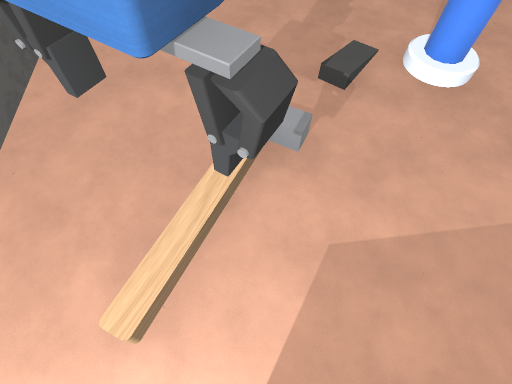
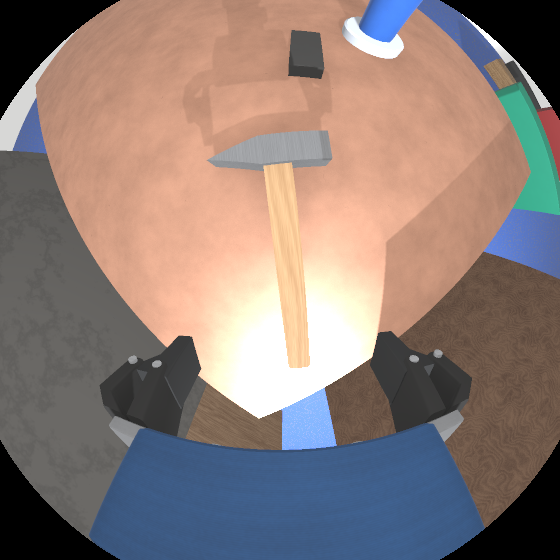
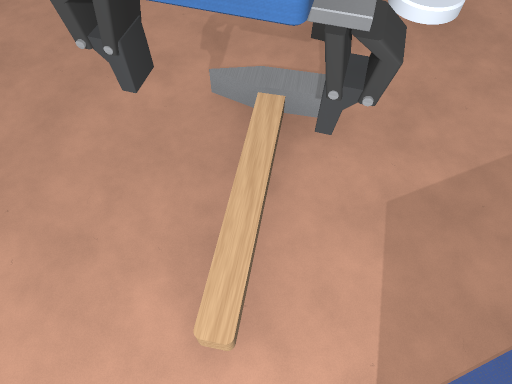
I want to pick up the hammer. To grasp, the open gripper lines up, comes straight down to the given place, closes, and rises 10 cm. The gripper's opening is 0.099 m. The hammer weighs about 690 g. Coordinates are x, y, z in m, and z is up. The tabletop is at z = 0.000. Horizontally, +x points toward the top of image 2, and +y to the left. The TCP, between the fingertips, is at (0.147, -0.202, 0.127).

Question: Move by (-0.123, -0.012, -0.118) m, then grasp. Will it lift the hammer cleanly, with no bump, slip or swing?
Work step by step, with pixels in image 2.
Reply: Open fingertips: (255, 371) and (328, 369)
Their height above the table: 0.009 m
Way in: clear.
Between the pads: nothing. They close 0.006 m to the side of it.
Answer: No.

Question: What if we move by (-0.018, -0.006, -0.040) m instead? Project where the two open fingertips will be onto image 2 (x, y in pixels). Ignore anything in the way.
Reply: (226, 340) and (356, 337)

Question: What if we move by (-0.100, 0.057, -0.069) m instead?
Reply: (190, 379) and (276, 385)
